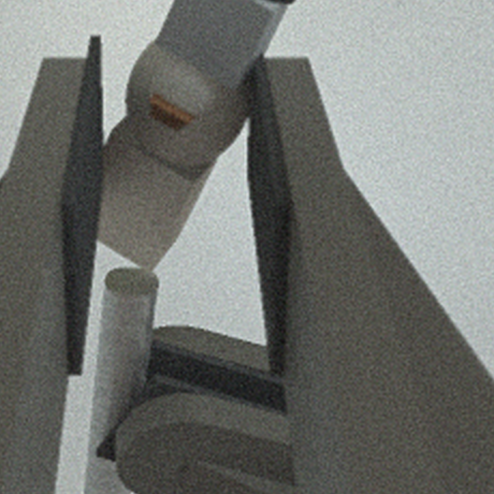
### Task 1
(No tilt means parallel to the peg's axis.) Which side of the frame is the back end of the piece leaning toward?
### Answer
Right
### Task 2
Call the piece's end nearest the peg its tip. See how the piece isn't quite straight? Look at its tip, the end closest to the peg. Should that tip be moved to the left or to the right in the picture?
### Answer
Right
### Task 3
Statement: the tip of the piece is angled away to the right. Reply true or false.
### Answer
false
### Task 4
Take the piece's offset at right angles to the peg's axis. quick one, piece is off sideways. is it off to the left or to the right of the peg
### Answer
to the left
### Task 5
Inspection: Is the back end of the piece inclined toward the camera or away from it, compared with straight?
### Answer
The back end is inclined 2° away from the camera.
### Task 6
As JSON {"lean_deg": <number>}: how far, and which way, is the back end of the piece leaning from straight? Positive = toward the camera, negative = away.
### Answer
{"lean_deg": -2}
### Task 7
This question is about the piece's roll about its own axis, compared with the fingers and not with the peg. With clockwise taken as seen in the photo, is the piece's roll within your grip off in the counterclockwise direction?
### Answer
No
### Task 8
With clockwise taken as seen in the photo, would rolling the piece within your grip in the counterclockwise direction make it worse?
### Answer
No
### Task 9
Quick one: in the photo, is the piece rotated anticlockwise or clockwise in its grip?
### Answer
It's rotated clockwise in its grip.
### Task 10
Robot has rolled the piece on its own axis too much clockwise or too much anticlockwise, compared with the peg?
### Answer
clockwise
